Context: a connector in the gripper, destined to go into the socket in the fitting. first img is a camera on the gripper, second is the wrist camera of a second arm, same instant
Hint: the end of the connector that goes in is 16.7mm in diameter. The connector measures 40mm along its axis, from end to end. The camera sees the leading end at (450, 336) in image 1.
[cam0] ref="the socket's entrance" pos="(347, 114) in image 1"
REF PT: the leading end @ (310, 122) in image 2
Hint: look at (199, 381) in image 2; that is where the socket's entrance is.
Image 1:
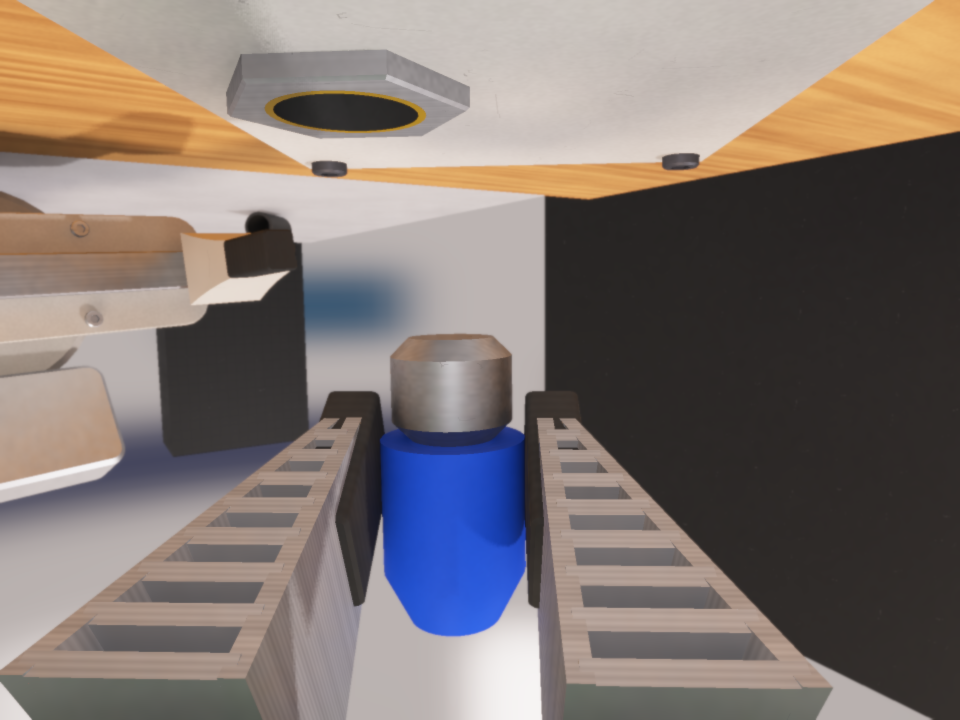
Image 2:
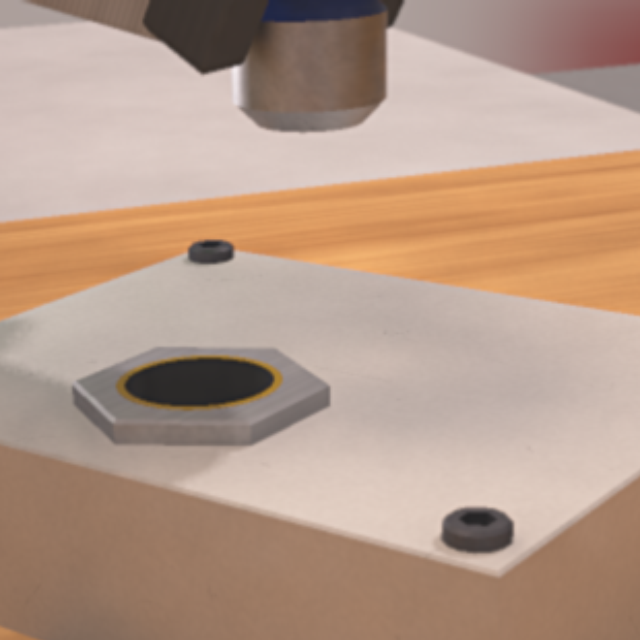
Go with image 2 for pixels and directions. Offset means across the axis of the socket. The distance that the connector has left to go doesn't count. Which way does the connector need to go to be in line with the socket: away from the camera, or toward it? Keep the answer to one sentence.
It needs to go toward the camera.

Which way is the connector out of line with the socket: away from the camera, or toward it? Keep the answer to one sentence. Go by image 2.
It is out of line away from the camera.

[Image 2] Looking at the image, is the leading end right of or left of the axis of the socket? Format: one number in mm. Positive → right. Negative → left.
13.4
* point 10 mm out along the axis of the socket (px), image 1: (349, 198)
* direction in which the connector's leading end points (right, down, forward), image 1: [-0.01, -0.99, -0.11]
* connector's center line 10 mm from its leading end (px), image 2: (308, 25)
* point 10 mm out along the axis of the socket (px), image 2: (195, 296)
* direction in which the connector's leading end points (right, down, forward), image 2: [0.03, 0.89, 0.45]
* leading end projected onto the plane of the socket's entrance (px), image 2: (314, 365)
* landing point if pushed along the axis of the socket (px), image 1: (447, 128)
